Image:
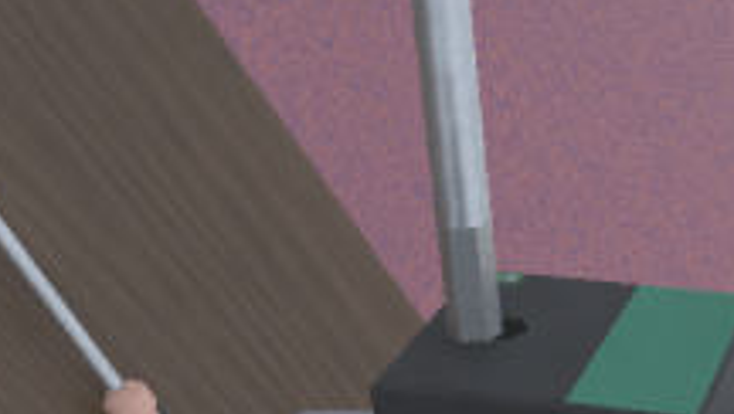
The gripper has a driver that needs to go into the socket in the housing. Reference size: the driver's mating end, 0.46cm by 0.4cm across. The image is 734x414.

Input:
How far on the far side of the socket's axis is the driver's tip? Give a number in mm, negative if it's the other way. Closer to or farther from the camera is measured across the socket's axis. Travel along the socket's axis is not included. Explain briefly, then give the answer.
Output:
Leading end at [475, 337], socket at [501, 328]
Gap along the axis ≈ 0.5 mm
Pushed straight in, it lands at [476, 342]
Its miss has a component of 12.4 px to the near side
Scale that way ≈ 5.1 px/mm
Offset = 12.4 / 5.1 = 2.4 mm
Final answer: -2.4
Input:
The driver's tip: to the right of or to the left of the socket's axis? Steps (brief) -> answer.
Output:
Leading end at [475, 337], socket at [501, 328]
Gap along the axis ≈ 0.5 mm
Pushed straight in, it lands at [476, 342]
Its miss has a component of 26.4 px left
Scale that way ≈ 11.57 px/mm
Offset = 26.4 / 11.57 = 2.3 mm
Final answer: Left
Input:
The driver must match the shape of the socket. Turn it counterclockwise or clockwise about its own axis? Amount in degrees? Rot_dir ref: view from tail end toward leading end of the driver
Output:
Hard to tell from this view: somewhere between 38 degrees clockwise and 8 degrees clockwise. I'd look again from closer, or from another side.
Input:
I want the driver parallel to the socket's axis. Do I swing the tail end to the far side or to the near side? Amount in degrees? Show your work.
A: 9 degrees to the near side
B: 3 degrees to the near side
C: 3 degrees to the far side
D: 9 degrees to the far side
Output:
If it were straight, the driver would be seen about 64° from end-on
It's seen about 73° from end-on
Its tail end leans 73 - 64 = 9° to the far side, so its leading end points to the near side
Final answer: A
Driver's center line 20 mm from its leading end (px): [450, 99]
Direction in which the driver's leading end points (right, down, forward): [0.06, 0.92, 0.39]
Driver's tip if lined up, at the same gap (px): [501, 323]
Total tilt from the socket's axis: 9 degrees
